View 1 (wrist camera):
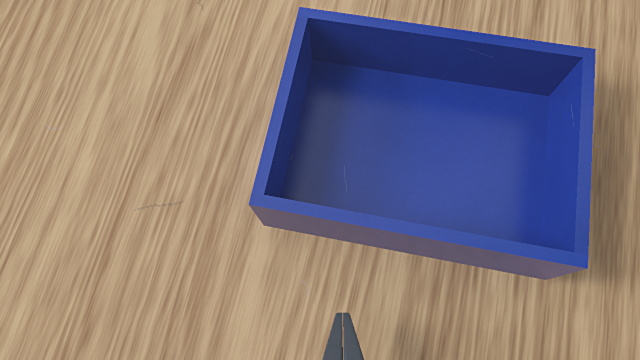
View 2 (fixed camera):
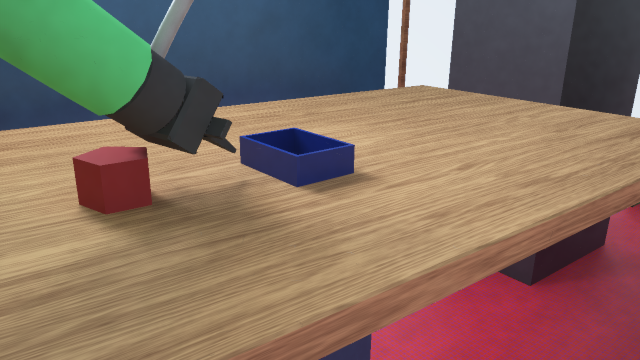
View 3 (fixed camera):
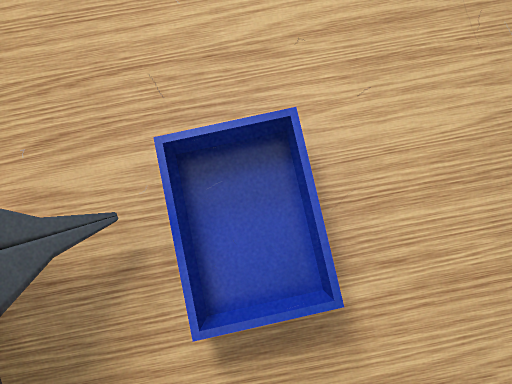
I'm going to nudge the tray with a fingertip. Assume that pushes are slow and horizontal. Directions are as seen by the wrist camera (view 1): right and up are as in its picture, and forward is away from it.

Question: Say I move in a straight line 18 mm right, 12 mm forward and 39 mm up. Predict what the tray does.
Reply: It slides along with almost no turn.
